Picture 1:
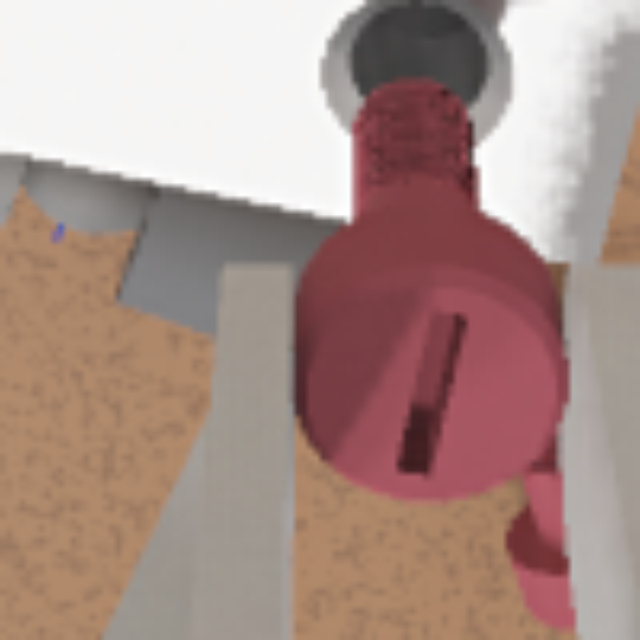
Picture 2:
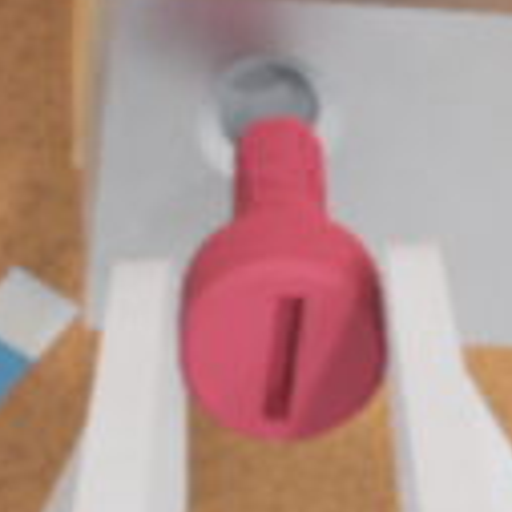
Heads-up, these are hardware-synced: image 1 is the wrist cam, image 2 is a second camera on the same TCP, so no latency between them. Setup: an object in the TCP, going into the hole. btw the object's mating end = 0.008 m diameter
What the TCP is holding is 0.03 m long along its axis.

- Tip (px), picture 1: (412, 130)
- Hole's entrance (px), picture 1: (417, 76)
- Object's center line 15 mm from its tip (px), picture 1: (420, 251)
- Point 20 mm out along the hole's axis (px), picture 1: (400, 230)
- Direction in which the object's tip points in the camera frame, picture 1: [0.00, -0.37, 0.93]
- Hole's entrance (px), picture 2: (270, 121)
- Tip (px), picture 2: (277, 154)
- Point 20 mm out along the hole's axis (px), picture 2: (294, 236)
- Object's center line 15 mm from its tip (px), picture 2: (280, 247)
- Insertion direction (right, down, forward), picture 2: [-0.11, -0.31, 0.94]
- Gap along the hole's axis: 6.9 mm
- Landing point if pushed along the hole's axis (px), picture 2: (269, 118)
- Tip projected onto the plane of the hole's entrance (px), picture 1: (417, 81)

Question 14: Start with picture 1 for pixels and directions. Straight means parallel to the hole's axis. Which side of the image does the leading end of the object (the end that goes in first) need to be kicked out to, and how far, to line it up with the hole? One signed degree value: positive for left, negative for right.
-5°

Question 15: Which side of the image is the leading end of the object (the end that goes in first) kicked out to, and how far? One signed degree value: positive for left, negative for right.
5°

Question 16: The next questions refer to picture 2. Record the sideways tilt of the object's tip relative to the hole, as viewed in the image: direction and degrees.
Right, 5°

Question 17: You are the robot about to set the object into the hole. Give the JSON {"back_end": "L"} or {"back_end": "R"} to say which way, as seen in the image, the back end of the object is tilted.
{"back_end": "L"}
